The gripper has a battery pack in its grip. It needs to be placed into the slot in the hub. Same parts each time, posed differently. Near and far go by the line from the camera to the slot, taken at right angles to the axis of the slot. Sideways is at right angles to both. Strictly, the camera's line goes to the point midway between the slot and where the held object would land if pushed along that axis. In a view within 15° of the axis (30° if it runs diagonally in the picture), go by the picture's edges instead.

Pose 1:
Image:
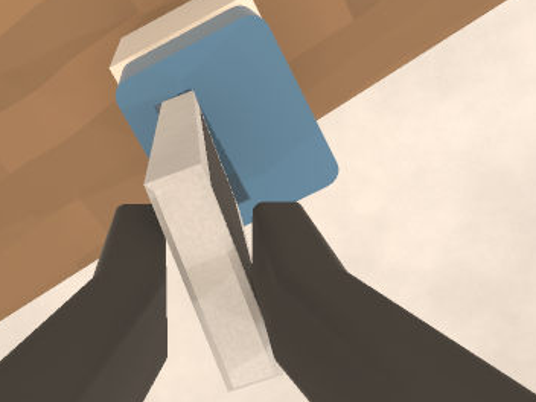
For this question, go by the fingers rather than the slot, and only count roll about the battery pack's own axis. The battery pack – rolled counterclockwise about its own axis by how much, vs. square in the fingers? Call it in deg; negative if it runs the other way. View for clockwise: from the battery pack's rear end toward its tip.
20.2
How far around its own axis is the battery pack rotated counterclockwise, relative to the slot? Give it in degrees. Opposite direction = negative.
-6.9
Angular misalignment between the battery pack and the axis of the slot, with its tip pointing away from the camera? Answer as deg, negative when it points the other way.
6.1

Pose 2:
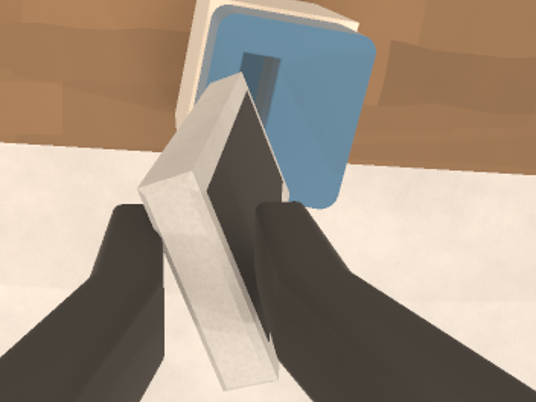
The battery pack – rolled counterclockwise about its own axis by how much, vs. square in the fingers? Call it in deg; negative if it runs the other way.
21.5
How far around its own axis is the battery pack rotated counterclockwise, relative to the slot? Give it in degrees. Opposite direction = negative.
32.9
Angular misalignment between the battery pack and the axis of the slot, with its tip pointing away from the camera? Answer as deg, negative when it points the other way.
6.4

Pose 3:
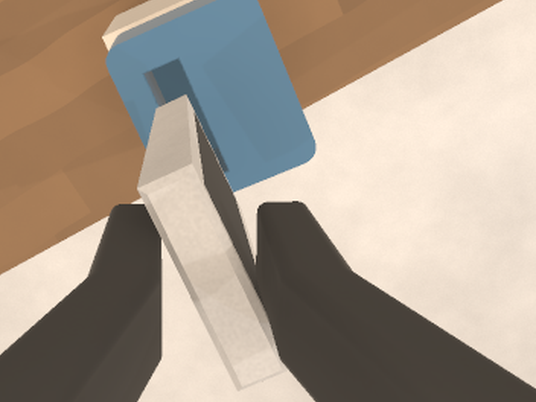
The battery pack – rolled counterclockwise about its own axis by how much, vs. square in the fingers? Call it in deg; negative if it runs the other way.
24.4
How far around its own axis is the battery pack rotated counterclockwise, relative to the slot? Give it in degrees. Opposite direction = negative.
1.6
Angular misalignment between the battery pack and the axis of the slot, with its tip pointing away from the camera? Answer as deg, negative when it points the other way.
6.3

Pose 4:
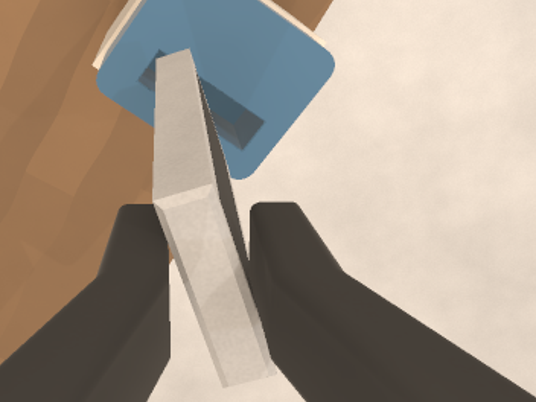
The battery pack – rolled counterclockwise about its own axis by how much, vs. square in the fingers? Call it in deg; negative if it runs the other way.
17.2
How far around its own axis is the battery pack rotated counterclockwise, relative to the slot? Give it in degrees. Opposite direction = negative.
-36.7
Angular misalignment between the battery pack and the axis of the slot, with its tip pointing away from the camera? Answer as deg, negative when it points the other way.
-2.3

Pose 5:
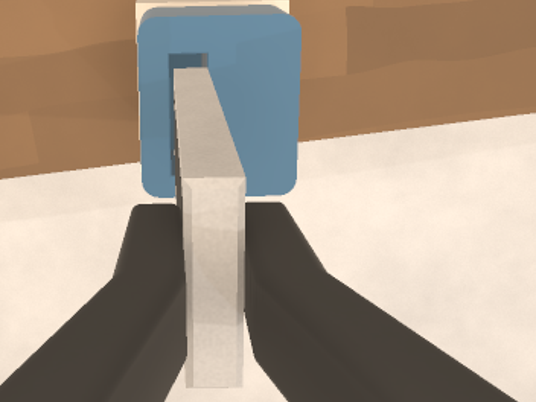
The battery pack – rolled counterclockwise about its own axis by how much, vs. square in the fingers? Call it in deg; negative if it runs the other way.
0.0
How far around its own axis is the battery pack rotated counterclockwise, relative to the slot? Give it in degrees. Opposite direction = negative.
0.0
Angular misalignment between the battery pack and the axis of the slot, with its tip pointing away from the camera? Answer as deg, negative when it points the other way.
0.0

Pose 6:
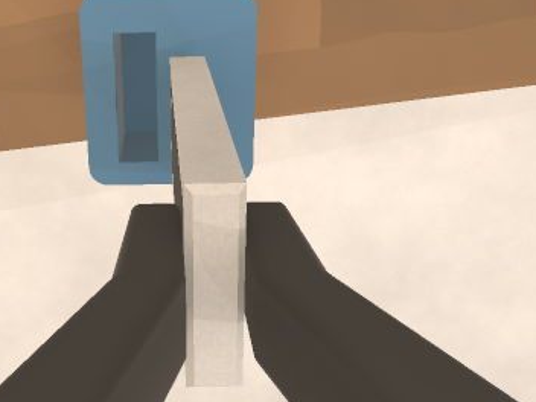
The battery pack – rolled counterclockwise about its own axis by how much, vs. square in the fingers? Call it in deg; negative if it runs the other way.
0.0
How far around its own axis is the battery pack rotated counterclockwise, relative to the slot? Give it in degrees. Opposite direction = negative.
0.0
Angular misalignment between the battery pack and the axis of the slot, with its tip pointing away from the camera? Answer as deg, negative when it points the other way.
1.1

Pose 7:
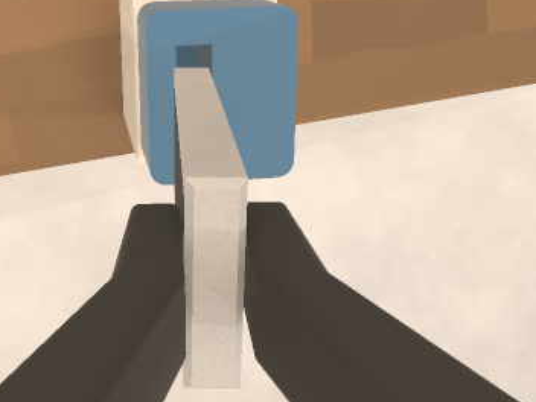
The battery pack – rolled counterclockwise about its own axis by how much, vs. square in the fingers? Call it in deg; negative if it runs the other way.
-1.2
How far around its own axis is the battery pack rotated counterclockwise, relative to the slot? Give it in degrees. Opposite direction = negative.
-1.2

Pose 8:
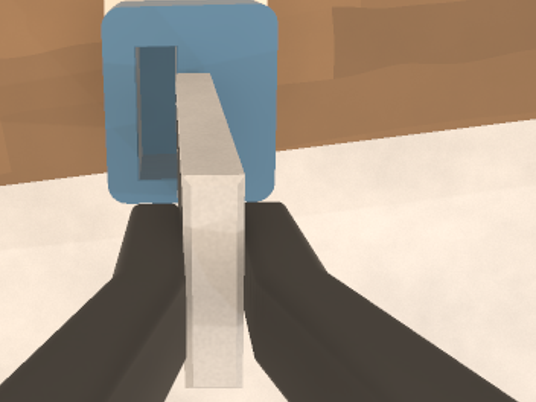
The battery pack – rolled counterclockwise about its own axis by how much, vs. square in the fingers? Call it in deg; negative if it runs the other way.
0.0
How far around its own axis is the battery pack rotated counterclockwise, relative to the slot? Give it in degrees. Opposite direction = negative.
0.0
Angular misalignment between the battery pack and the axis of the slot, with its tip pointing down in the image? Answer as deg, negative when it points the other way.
-0.7
